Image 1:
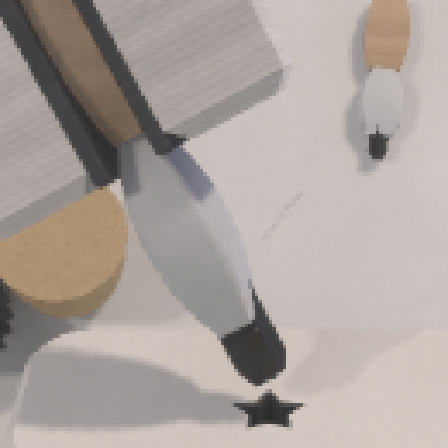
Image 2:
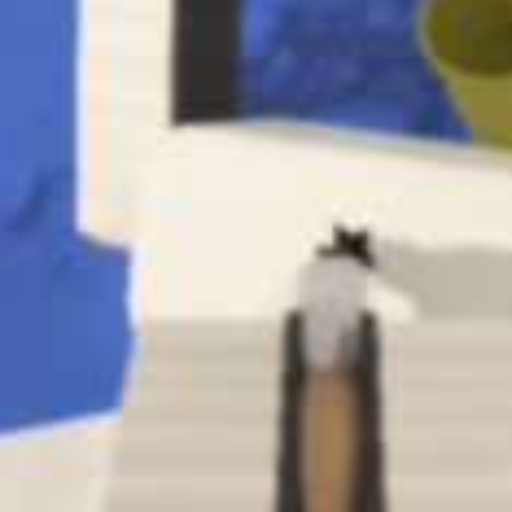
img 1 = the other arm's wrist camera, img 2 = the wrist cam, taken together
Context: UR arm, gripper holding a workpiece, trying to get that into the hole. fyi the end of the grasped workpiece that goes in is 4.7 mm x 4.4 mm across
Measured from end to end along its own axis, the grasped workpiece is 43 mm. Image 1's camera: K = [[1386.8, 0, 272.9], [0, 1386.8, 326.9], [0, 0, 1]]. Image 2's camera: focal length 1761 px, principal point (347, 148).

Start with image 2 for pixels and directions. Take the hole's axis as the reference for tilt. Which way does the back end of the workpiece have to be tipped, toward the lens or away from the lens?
Away from the lens
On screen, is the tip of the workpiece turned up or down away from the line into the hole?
up
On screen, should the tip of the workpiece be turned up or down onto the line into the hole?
down
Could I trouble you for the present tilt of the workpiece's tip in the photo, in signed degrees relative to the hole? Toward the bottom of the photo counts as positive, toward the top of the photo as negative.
-28°
